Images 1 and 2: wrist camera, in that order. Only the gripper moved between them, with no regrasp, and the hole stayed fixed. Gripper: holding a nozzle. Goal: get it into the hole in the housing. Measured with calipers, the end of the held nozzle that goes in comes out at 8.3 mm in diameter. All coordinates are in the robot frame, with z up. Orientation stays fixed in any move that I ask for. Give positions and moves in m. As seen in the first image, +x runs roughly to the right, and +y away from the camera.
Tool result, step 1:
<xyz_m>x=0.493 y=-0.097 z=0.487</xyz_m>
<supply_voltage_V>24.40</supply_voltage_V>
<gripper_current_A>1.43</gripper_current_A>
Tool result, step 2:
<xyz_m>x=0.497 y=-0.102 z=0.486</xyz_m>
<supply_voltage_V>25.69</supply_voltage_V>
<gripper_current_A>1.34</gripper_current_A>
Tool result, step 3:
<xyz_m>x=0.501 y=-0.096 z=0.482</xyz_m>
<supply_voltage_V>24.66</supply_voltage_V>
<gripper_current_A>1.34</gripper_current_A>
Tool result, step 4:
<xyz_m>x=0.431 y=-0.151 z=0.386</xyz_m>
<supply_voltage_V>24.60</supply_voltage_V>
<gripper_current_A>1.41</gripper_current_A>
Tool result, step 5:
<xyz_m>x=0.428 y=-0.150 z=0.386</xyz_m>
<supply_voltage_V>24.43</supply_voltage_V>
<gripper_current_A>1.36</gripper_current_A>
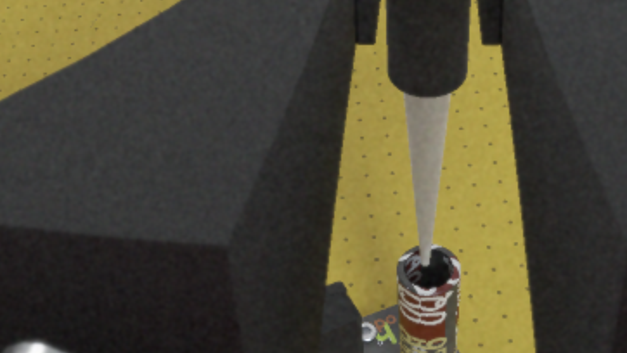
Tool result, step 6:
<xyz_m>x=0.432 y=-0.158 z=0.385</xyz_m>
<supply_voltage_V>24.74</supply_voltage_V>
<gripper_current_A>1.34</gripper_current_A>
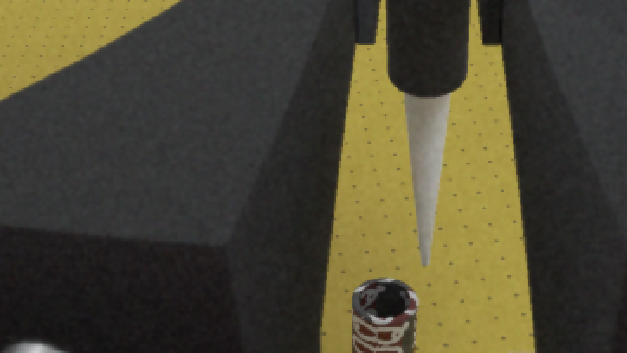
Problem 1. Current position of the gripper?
x=0.432 y=-0.158 z=0.385
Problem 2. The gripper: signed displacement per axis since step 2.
x=-0.065 y=-0.056 z=-0.101
